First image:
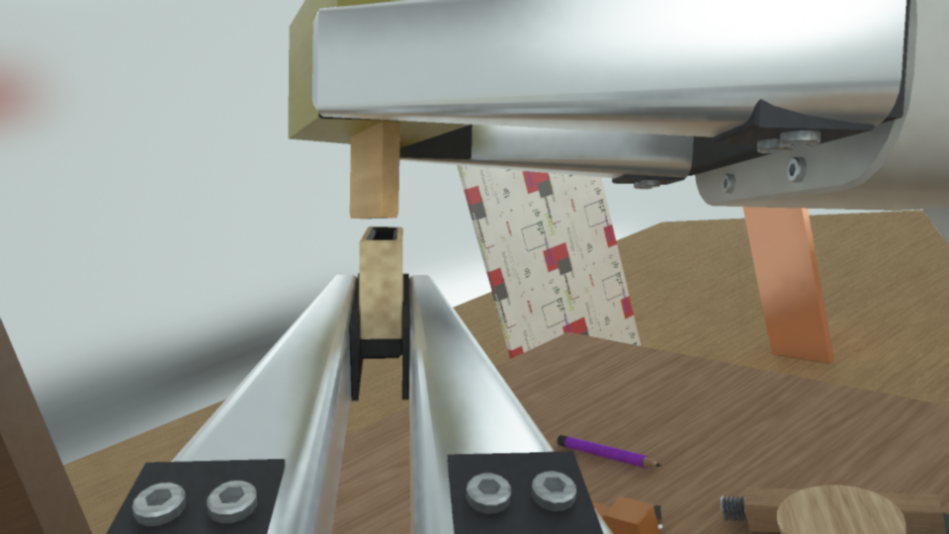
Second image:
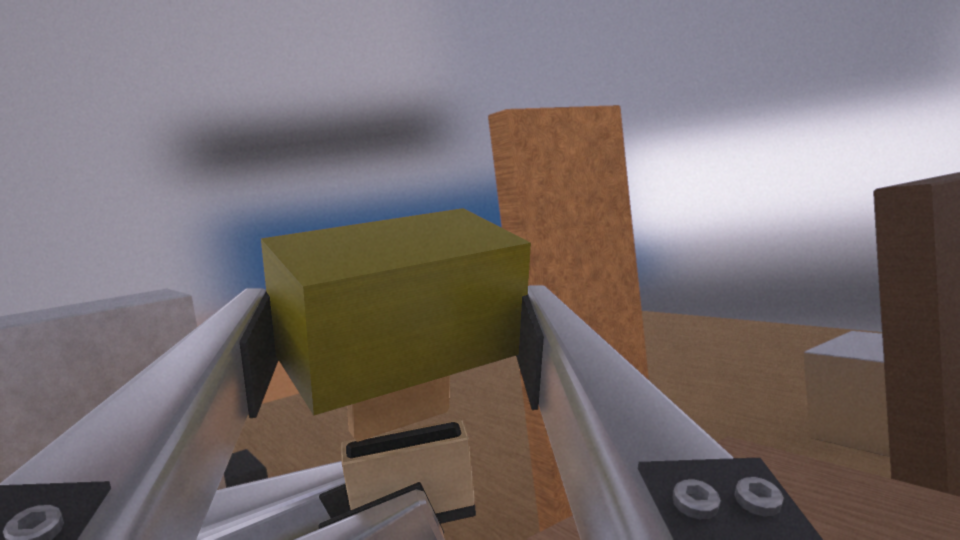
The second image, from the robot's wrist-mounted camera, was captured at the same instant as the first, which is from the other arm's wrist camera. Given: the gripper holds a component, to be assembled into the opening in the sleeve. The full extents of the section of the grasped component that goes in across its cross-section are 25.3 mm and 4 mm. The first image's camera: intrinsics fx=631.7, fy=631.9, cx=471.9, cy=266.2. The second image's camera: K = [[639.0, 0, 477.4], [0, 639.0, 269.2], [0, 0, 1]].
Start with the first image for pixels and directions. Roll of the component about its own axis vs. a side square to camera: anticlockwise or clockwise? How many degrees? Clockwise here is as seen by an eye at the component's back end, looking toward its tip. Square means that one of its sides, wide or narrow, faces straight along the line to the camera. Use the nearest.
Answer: 17° anticlockwise
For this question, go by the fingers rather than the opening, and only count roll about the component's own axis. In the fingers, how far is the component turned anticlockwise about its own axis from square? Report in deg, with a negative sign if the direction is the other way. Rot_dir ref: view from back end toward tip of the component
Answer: 27
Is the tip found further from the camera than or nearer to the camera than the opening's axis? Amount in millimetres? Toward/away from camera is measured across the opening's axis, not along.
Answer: 0.0 mm
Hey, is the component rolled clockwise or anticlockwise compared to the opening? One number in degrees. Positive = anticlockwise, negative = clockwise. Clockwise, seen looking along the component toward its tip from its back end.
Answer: 19
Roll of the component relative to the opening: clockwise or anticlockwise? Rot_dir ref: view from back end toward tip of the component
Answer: Anticlockwise
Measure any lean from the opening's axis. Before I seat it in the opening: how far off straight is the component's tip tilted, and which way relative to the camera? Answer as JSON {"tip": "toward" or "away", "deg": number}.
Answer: {"tip": "toward", "deg": 6}
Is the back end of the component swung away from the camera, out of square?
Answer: Yes
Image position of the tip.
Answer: [372, 218]
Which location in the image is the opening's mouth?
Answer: [383, 233]
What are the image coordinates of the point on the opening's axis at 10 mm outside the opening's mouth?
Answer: [383, 188]
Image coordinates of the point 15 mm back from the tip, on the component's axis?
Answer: [373, 150]
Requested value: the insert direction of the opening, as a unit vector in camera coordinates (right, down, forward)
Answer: [-0.02, 0.99, 0.16]
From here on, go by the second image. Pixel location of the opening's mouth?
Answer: [404, 439]
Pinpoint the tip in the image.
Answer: [400, 422]
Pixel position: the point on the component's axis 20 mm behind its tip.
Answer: [399, 349]
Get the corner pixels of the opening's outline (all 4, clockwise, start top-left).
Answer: [350, 444], [454, 424], [457, 434], [350, 456]
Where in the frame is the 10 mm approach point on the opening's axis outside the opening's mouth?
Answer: [398, 404]
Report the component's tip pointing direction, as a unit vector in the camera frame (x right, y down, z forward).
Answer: [-0.03, 0.93, 0.38]
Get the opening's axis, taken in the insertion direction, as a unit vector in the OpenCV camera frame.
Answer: [0.08, 0.92, 0.38]
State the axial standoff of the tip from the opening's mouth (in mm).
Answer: 3.3
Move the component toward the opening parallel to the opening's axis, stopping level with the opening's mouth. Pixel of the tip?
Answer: [402, 433]
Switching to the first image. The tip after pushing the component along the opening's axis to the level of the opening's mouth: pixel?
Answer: [372, 232]
